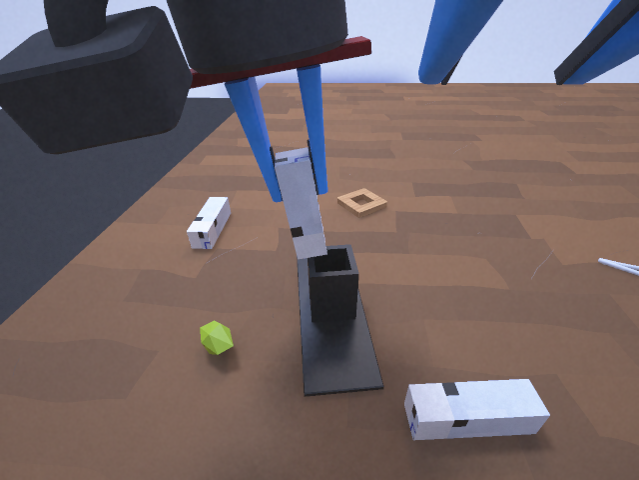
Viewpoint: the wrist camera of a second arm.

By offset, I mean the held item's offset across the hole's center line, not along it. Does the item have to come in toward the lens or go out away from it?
in
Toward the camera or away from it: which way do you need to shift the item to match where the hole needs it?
Toward
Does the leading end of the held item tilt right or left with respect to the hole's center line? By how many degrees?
Right, 7.9 deg
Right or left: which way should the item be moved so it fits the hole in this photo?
right
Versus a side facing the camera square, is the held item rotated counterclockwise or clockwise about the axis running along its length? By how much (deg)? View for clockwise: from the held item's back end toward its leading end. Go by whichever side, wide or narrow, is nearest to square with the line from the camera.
Clockwise, 4.0 deg
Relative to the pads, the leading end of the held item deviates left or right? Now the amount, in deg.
0.0 deg
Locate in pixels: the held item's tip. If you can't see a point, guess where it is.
(311, 248)
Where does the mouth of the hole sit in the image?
(331, 259)
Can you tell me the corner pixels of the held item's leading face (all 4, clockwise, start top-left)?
(297, 242), (324, 237), (327, 254), (297, 259)
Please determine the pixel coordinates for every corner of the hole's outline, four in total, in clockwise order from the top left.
(312, 250), (346, 248), (351, 270), (315, 272)
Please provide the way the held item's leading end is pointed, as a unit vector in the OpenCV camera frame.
[0.16, 0.80, 0.58]
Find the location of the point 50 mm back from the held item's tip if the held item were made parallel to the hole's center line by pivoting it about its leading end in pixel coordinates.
(309, 179)
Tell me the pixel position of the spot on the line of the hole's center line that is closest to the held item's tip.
(331, 253)
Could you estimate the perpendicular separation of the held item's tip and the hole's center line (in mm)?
14.3 mm
